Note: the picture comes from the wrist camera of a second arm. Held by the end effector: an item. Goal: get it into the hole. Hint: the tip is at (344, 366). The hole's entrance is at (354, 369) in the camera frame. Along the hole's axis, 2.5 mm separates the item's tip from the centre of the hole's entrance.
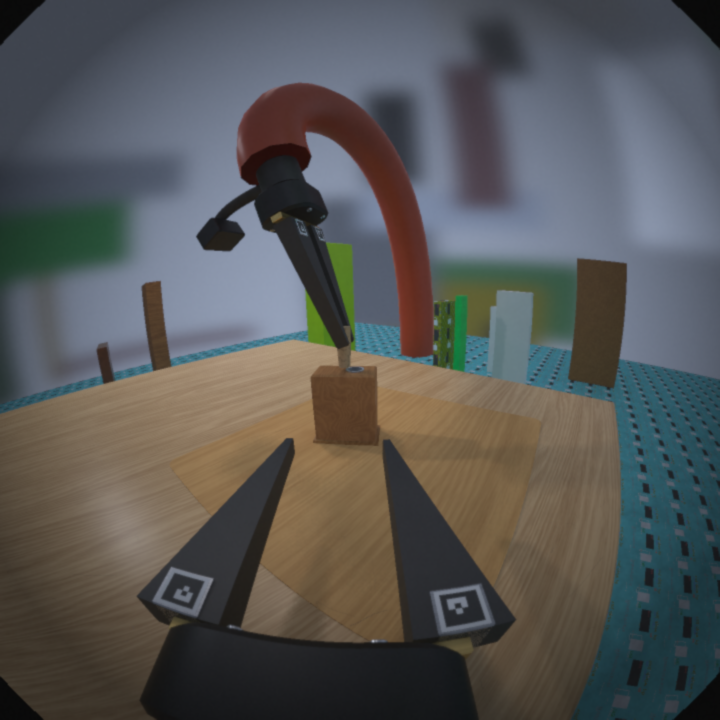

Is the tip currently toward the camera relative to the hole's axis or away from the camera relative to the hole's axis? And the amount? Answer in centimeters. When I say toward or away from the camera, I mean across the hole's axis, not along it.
Unclear from this view: probably between 1.00 cm toward and 0.40 cm away. I'd look again from closer, or from another side.
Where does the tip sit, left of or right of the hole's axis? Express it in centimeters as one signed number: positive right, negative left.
-0.98
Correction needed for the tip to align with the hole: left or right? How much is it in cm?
0.98 cm right
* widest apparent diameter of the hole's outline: 14 px
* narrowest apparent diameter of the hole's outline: 4 px
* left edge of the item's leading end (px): (338, 366)
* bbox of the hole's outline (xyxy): [347, 366, 362, 371]
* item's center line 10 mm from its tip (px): (344, 356)
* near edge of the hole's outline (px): (355, 371)
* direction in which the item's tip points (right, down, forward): [0.03, 0.96, 0.26]
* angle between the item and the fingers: 20 deg
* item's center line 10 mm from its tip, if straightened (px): (344, 356)
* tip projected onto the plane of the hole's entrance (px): (344, 368)
